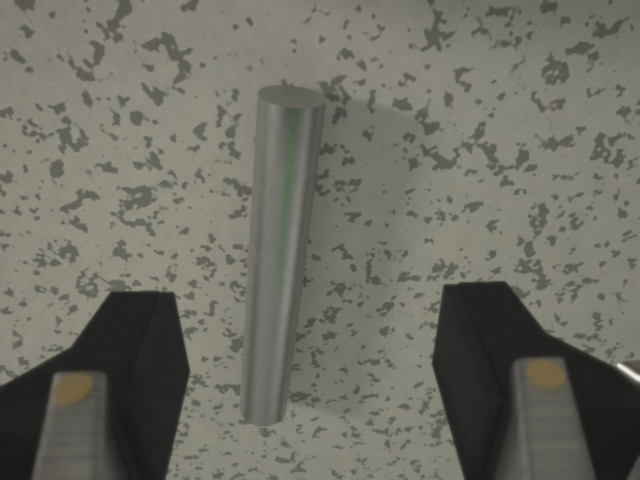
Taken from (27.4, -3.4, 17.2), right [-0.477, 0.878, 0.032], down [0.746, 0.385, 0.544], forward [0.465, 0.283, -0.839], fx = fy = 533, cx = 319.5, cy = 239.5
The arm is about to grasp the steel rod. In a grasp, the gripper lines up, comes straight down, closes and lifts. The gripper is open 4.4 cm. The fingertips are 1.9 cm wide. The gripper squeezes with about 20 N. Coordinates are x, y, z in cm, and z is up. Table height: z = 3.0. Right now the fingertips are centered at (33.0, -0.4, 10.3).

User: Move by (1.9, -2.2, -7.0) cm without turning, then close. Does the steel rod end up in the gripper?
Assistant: No

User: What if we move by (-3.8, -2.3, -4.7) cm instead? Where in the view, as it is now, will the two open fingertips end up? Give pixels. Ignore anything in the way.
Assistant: (183, 8) and (400, 5)

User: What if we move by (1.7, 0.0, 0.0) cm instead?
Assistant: (151, 392) and (385, 384)

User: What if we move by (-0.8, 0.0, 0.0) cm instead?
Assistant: (201, 299) and (464, 292)

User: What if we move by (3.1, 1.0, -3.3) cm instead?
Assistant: (201, 336) and (371, 331)

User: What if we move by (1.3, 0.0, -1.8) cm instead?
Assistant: (176, 315) and (383, 310)
